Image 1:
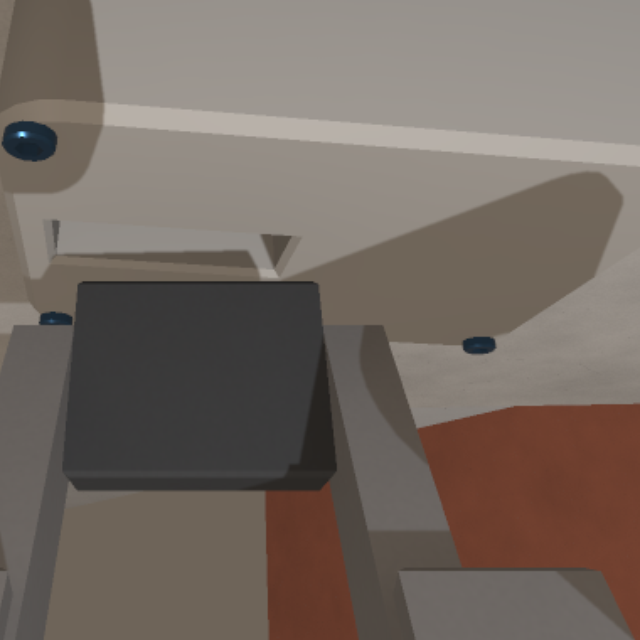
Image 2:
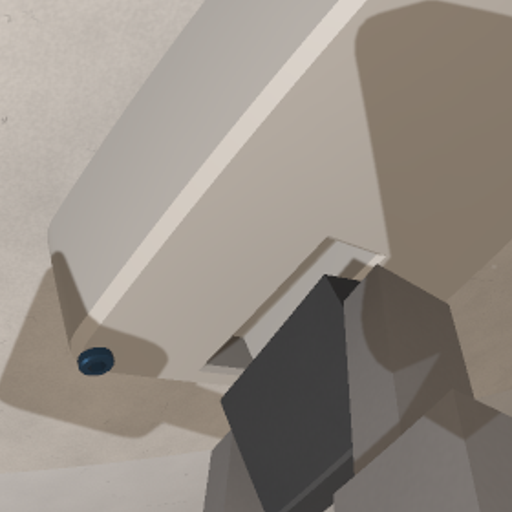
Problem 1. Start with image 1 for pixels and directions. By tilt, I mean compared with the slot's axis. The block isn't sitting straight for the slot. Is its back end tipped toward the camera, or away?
Toward
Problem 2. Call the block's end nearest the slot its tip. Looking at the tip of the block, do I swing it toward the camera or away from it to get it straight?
Toward
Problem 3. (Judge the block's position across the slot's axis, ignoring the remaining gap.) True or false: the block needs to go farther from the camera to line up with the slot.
True
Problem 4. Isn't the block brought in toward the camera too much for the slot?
Yes
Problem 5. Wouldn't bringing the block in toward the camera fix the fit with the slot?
No
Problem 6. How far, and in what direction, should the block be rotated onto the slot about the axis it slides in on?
6 degrees clockwise
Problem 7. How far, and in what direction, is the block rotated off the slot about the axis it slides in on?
6 degrees counterclockwise
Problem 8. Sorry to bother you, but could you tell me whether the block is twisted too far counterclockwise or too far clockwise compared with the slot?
Counterclockwise
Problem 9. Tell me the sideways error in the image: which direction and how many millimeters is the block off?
Right, 4 mm
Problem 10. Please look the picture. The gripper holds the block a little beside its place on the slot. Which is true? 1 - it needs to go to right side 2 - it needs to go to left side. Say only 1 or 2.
2
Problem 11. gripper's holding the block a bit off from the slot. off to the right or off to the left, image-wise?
to the right
